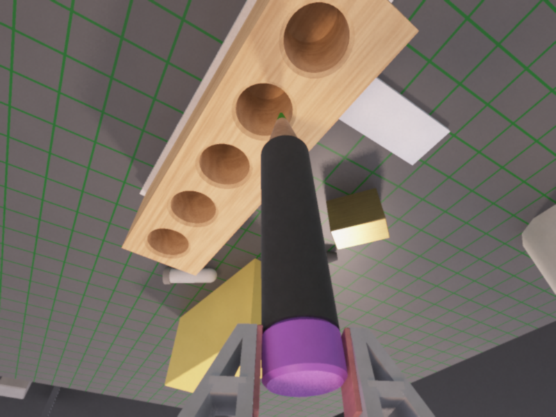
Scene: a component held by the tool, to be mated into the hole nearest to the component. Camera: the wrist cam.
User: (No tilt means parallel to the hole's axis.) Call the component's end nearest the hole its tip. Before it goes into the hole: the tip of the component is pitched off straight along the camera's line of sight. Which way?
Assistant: Toward the lens
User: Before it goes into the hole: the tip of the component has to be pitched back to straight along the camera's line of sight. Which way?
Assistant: Away from the lens
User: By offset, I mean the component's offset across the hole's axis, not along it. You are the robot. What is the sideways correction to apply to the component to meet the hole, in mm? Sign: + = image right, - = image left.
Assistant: -7.2 mm
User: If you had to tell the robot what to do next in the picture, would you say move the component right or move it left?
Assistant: I'd say move it left.
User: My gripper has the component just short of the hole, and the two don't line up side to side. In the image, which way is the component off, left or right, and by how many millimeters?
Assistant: Right, 7.2 mm
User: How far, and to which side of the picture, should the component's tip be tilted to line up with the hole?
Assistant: 3° to the right
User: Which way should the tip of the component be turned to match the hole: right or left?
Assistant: Right
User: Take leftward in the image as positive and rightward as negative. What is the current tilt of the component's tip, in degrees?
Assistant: 3°
